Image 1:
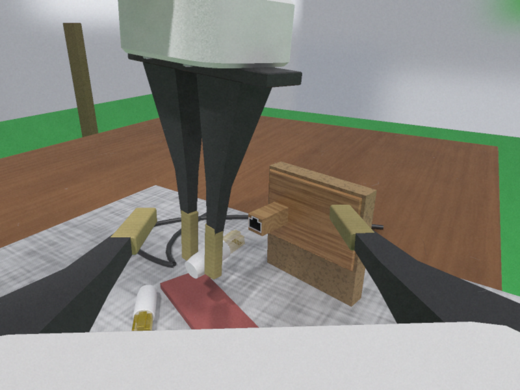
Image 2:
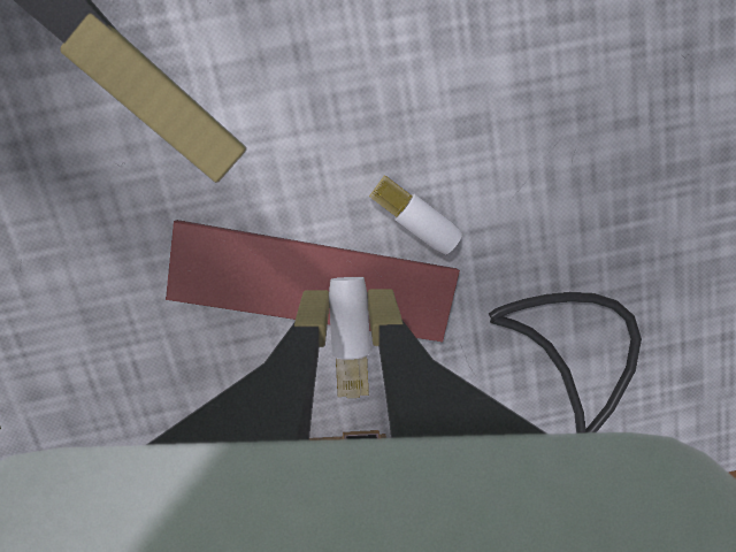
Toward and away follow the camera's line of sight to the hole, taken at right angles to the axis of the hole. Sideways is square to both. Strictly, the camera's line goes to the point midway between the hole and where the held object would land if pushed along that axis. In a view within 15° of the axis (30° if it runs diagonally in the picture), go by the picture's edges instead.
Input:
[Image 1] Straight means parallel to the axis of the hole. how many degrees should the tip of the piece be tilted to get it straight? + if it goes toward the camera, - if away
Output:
-4°
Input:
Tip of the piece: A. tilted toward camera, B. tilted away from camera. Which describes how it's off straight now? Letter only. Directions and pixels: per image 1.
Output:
A
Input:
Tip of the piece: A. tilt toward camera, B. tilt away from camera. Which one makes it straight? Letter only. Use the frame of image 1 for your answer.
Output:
B
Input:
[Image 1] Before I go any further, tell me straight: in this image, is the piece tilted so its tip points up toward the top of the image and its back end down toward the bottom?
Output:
Yes
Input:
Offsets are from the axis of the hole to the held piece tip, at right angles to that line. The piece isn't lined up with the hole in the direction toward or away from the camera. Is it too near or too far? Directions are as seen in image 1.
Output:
Too near
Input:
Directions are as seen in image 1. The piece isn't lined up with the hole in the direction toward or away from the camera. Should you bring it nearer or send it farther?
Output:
Farther
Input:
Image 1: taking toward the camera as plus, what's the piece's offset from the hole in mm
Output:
+1.7 mm
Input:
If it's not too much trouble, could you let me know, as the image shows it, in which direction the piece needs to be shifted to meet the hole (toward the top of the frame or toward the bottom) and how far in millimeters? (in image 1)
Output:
Toward the top of the frame, 2.7 mm
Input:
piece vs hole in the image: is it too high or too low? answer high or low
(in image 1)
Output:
low
